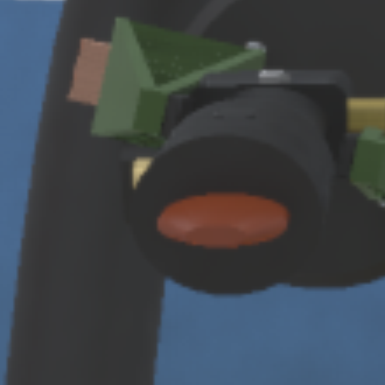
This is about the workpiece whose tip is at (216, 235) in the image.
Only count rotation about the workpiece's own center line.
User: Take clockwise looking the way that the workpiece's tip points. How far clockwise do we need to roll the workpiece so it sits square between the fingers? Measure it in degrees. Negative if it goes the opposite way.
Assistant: -13.3

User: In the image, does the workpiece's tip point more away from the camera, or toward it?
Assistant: Toward

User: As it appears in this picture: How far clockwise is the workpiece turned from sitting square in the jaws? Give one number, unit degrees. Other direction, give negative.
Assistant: -13.3

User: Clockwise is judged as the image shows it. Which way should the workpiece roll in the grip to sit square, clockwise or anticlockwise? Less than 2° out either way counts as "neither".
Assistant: Clockwise
